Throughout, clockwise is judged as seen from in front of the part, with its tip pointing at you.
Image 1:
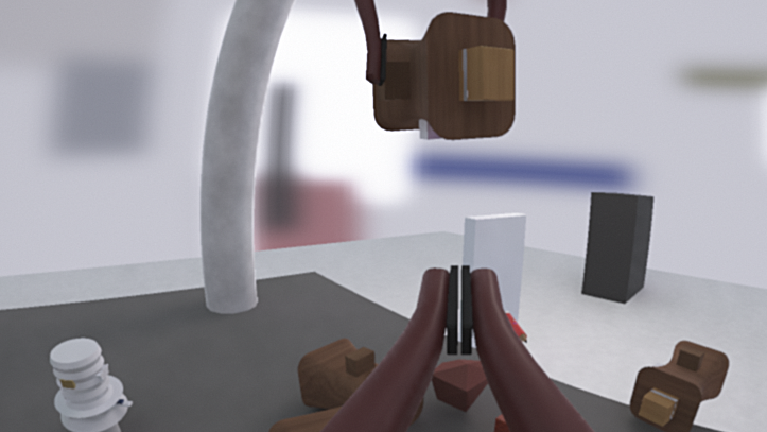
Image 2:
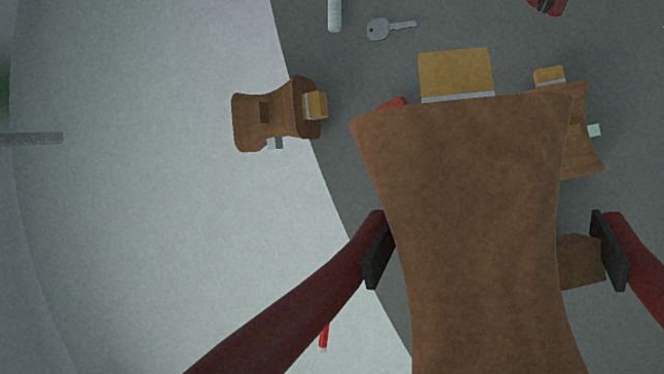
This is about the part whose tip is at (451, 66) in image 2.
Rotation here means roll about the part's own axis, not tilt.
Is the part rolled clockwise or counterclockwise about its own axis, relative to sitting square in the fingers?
counterclockwise
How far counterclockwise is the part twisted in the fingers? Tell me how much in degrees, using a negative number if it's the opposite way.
9
